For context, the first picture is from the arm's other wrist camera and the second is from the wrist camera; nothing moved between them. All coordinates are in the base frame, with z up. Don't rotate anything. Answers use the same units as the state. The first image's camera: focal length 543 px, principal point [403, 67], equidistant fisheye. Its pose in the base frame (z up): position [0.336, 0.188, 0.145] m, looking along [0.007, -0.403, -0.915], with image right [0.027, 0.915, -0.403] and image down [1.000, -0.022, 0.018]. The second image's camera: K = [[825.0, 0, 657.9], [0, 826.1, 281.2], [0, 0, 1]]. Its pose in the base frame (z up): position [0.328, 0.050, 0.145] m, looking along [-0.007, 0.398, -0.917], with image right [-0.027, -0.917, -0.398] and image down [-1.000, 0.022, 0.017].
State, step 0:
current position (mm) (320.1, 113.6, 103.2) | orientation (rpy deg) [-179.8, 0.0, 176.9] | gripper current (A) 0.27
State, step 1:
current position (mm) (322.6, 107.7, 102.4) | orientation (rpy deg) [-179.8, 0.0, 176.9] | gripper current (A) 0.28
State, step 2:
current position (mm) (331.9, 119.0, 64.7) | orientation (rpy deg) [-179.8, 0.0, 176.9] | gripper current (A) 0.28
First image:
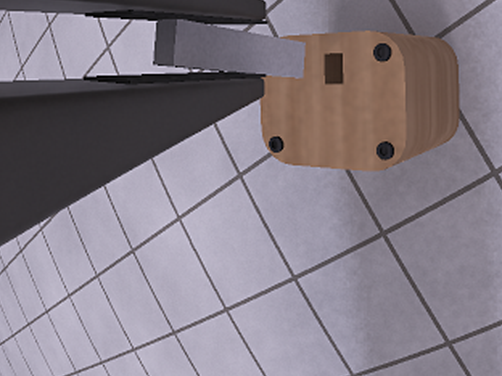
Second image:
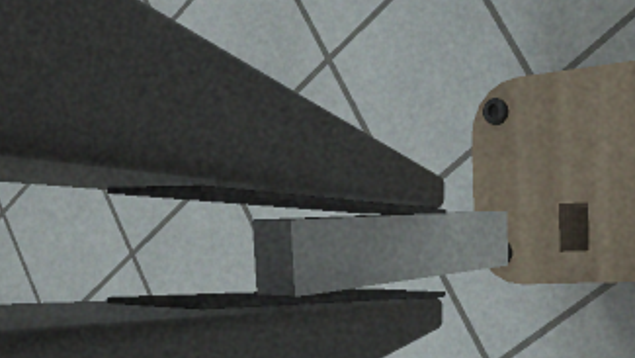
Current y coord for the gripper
119.0
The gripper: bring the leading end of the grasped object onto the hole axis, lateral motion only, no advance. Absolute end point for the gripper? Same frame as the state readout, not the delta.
(334.2, 116.9, 64.7)
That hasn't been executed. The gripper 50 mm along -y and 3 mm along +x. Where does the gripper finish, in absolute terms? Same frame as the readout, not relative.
(334.9, 69.0, 64.7)
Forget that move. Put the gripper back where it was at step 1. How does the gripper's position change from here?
(-9.3, -11.3, 37.7)
